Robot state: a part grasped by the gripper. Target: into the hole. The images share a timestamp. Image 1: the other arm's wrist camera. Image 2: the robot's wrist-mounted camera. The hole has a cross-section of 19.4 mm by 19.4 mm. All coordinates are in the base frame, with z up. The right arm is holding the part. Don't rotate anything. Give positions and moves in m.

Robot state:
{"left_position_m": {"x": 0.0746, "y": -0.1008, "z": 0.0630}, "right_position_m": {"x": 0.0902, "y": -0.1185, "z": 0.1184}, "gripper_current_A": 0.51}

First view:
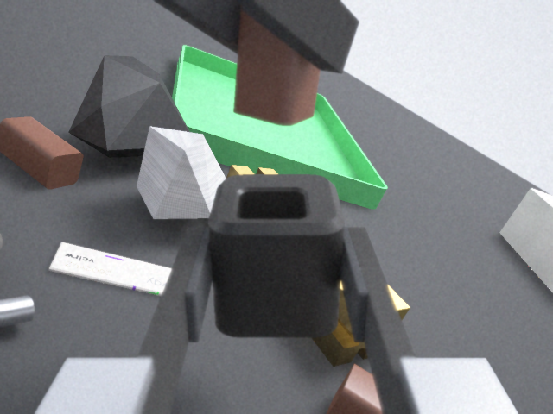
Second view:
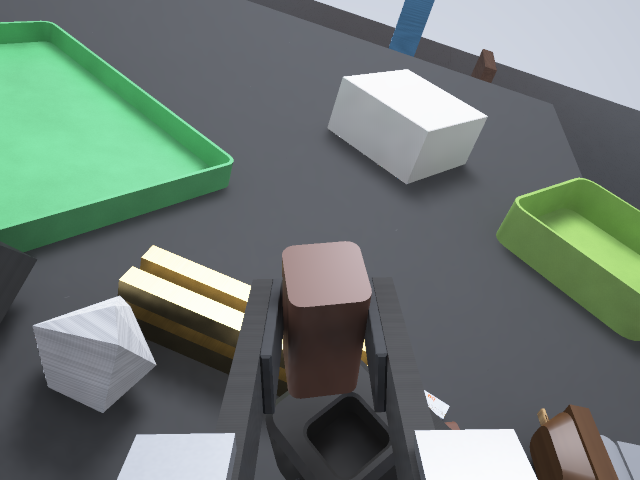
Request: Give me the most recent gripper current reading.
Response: 0.51 A

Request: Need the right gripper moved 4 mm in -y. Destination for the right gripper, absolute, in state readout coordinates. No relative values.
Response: {"x": 0.0902, "y": -0.1225, "z": 0.1184}
